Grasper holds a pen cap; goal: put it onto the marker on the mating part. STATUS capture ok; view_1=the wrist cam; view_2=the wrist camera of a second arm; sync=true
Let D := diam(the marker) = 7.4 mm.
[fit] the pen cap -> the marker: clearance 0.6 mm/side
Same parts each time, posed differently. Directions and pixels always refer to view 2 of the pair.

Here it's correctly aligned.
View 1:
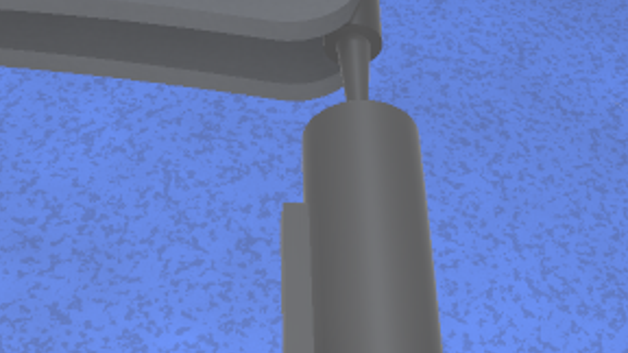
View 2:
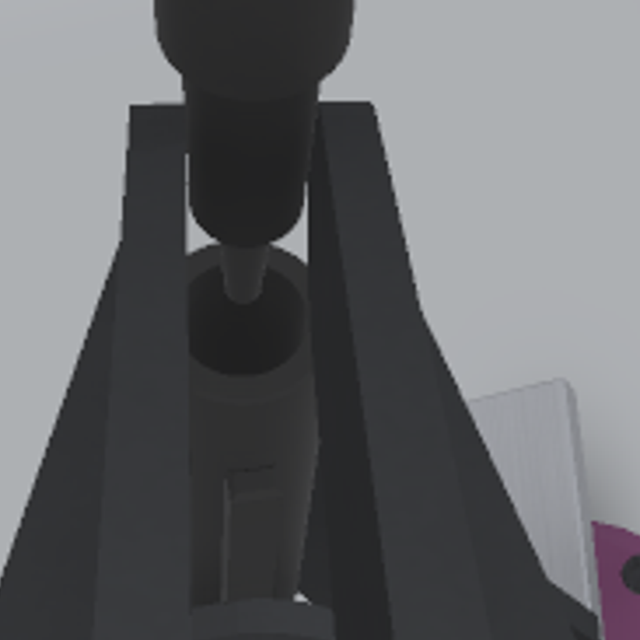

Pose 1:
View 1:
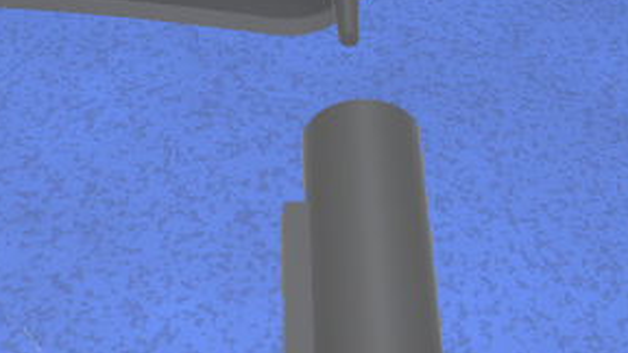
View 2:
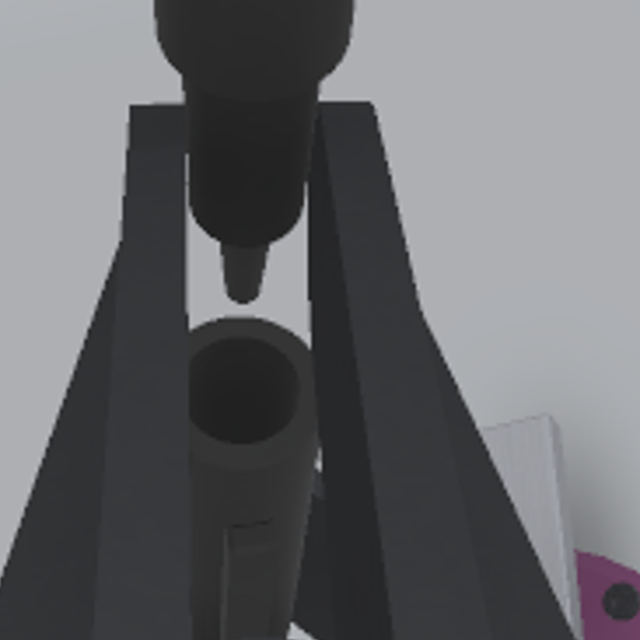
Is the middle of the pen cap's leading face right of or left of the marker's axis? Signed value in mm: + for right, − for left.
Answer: +0.2

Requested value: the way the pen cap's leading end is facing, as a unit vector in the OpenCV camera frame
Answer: [0.00, -0.49, -0.87]

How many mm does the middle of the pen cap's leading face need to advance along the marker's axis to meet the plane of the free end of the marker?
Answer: 15.2 mm
